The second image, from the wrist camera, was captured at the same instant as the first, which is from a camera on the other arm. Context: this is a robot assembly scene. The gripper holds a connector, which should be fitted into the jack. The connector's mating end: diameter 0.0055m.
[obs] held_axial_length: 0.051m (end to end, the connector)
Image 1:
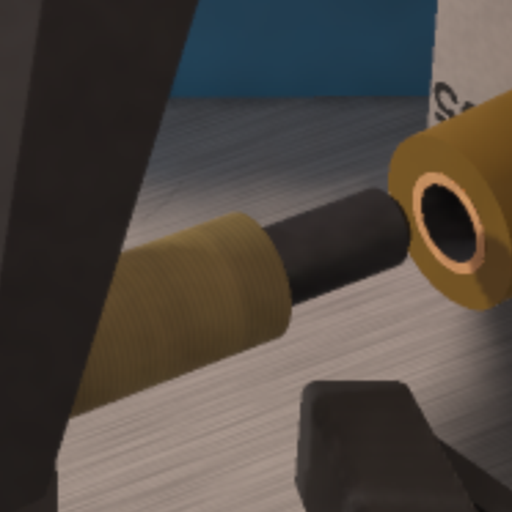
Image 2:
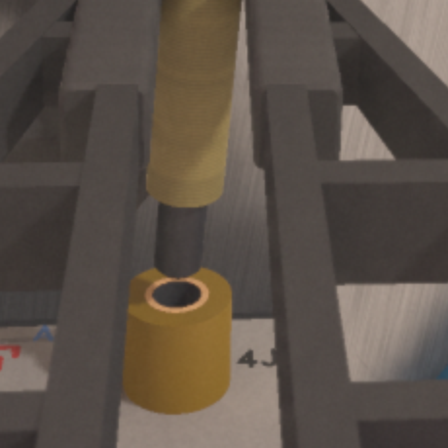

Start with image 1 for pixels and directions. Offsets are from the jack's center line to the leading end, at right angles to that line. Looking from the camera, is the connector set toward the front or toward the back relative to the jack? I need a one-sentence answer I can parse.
It is set toward the front.

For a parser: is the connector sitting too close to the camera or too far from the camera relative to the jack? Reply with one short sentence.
It is too close to the camera.

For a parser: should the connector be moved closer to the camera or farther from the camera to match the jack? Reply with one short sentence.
It should be moved farther from the camera.

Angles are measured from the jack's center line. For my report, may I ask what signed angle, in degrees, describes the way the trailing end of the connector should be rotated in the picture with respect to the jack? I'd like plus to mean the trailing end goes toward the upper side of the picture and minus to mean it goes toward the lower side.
-5°

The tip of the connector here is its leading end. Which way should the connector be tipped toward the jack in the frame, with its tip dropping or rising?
rising

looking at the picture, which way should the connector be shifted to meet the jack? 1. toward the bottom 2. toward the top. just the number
1

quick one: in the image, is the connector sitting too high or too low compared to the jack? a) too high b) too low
a

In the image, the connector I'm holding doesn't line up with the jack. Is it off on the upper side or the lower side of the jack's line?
upper
